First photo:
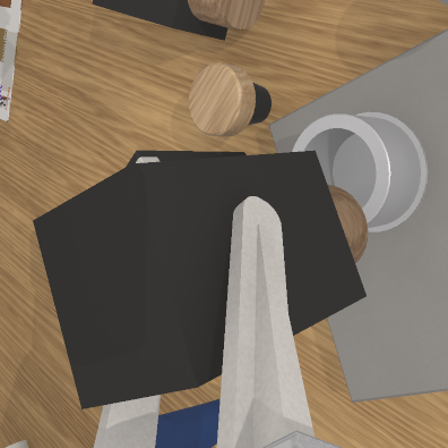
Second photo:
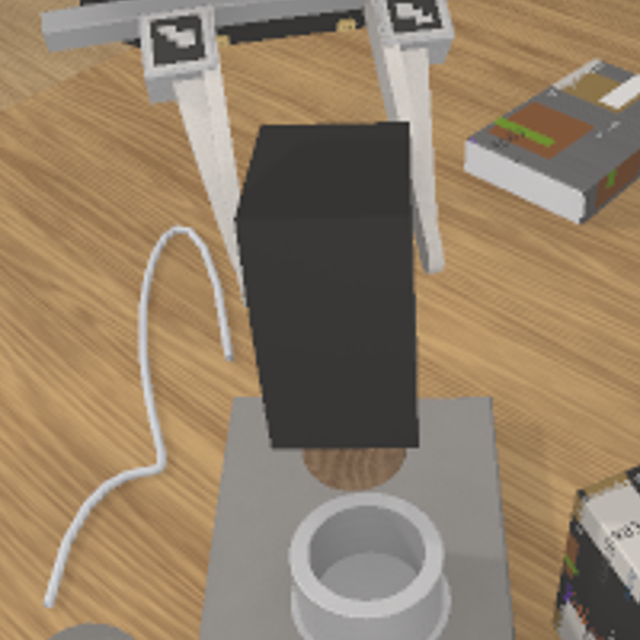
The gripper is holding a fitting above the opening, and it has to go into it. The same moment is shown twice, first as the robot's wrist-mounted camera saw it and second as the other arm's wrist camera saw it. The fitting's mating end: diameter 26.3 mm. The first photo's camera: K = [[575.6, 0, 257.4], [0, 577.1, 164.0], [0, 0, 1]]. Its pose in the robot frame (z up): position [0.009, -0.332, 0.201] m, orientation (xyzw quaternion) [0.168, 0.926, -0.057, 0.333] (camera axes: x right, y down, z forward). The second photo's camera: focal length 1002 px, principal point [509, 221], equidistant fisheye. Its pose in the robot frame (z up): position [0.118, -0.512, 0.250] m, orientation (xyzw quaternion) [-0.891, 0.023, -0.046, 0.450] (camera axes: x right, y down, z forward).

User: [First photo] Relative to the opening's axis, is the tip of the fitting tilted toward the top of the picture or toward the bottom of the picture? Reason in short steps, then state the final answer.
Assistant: Tip at [329, 228]
50 mm back along its center line: [222, 259]
If it were straight, that would be at [214, 247]
The difference has a component of 12.1 px toward the bottom of the picture
At about 4.34 px/mm, that's 12.1 / 4.34 = 2.8 mm
Its back end leans asin(2.8 / 50) = 3° that way, so its tip points toward the top of the picture
Answer: Up

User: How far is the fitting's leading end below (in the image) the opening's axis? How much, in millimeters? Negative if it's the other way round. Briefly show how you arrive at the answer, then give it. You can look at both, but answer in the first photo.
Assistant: Tip at [329, 228], opening at [335, 173]
Gap along the axis ≈ 17.3 mm
Pushed straight in, it lands at [358, 223]
Its miss has a component of 52.1 px toward the bottom of the picture
Scale that way ≈ 3.06 px/mm
Offset = 52.1 / 3.06 = 17.0 mm
Answer: 17.0

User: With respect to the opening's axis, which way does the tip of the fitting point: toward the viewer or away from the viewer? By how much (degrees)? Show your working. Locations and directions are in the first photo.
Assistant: If it were straight, the fitting would be seen about 33° from end-on
It's seen about 31° from end-on
Its back end leans 33 - 31 = 2° toward the viewer, so its tip points away from the viewer
Answer: 2 degrees away

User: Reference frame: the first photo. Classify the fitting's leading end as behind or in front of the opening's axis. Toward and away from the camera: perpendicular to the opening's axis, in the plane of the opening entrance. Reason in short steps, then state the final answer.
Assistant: The first photo: tip at [329, 228], opening at [335, 173]
The second photo: tip at [354, 454], opening at [366, 551]
Let g be the gap along the axis, d the offset away from the first photo's camera, and s the offset downward in the first photo
s ≈ 17.0 mm
In the first photo it looks 2.3 mm out along the axis: 0.53 g + 0.85 d - 0.07 s = 2.3
In the second photo it looks 24.9 mm out along the axis: 0.57 g - 0.25 d + 0.78 s = 24.9
Solving: g = 17.4 mm, d = -6.8 mm
Answer: In front
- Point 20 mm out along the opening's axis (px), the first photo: [301, 174]
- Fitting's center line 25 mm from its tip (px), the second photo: [347, 382]
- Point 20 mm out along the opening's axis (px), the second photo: [362, 504]
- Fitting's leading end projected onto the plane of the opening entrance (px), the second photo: [358, 496]
